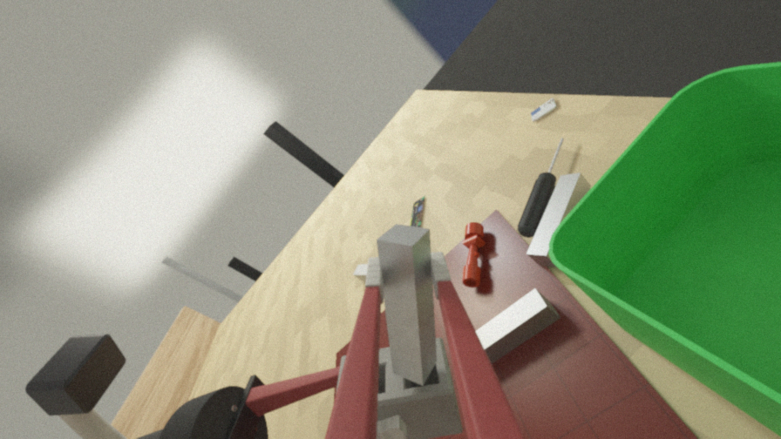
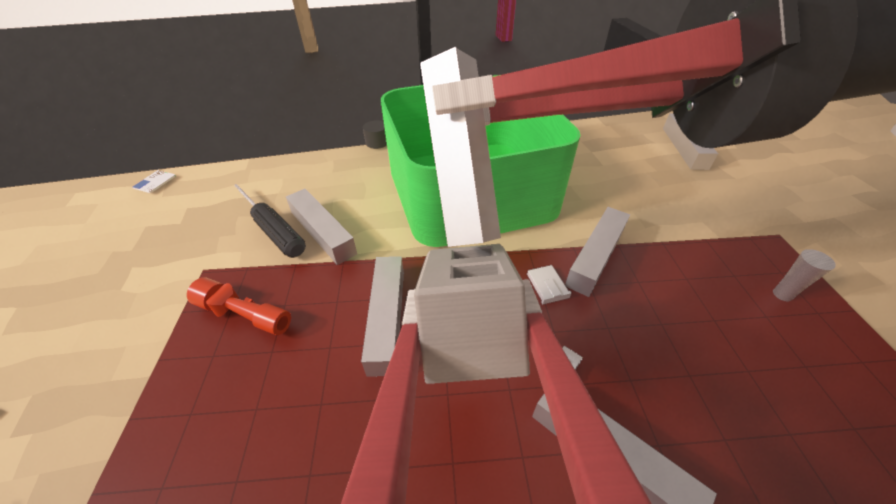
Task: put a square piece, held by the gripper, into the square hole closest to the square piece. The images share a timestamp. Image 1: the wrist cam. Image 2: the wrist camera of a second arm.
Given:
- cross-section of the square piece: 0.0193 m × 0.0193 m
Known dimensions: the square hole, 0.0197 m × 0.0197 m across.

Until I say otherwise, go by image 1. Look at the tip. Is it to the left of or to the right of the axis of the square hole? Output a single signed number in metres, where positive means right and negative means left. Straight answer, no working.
-0.0023
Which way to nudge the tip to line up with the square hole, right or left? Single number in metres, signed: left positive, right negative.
-0.0023
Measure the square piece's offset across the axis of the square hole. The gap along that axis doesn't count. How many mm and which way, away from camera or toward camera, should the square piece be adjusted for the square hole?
1.0 mm away from the camera.
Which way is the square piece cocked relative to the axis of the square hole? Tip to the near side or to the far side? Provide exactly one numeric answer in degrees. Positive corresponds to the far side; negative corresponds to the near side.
-1
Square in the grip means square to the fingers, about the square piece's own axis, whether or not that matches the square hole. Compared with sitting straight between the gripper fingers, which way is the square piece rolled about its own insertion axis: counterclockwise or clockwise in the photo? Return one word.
clockwise
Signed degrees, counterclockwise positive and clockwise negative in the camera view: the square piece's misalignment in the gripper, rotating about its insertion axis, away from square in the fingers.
-31°
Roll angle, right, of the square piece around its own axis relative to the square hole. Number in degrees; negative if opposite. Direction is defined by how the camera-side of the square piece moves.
-31
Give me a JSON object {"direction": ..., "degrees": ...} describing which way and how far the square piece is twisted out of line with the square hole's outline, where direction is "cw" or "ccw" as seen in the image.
{"direction": "cw", "degrees": 31}
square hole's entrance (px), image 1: [420, 370]
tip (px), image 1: [415, 367]
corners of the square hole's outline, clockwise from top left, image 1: [403, 360], [434, 354], [438, 382], [405, 388]
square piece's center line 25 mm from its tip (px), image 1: [412, 333]
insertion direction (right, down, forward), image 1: [0.24, 0.87, 0.43]
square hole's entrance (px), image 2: [473, 252]
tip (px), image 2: [474, 242]
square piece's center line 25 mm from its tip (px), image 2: [467, 191]
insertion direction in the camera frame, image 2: [0.10, 0.97, 0.22]
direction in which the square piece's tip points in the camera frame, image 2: [0.15, 0.99, 0.07]
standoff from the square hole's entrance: 0.0054 m
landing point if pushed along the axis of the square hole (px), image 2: [475, 252]
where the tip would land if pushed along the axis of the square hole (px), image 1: [417, 373]
